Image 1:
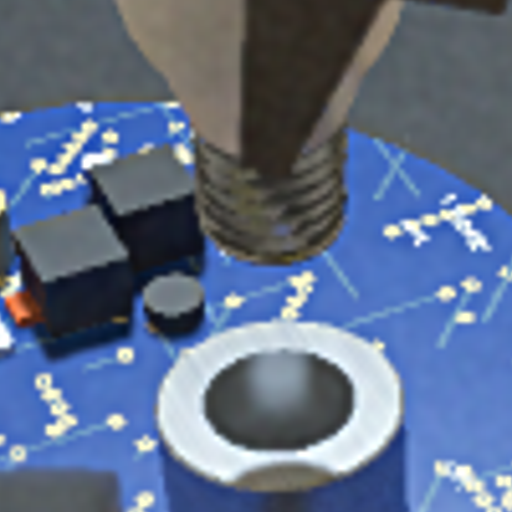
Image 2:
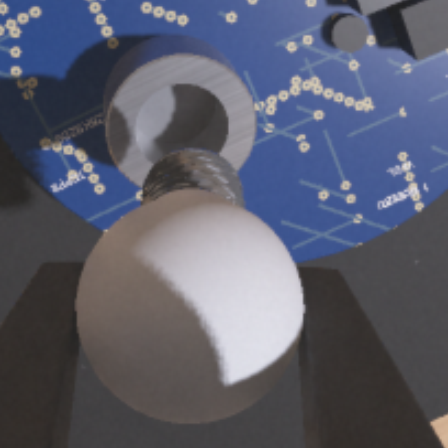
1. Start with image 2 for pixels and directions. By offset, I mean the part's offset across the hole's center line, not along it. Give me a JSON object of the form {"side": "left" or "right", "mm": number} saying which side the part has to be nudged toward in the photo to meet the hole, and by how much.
{"side": "right", "mm": 1.5}
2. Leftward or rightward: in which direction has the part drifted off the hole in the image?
Leftward
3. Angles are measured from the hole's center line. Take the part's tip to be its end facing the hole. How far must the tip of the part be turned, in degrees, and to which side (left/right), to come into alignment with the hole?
8 degrees, left
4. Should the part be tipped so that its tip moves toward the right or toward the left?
Its tip should move toward the left.
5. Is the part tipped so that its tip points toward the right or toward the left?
Its tip points toward the right.
